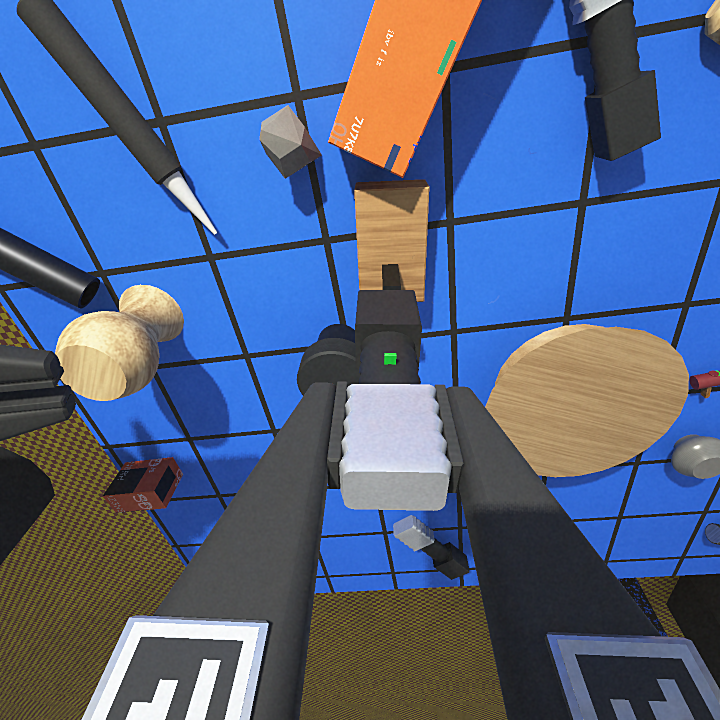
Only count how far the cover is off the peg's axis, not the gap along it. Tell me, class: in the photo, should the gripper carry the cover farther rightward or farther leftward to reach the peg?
It should carry it farther rightward.
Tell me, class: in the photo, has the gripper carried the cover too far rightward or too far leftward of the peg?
It has carried it too far leftward.
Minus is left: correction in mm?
2.6 mm
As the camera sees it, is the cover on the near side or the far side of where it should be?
the near side
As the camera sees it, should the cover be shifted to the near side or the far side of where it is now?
the far side
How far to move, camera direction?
5.8 mm away from the camera.
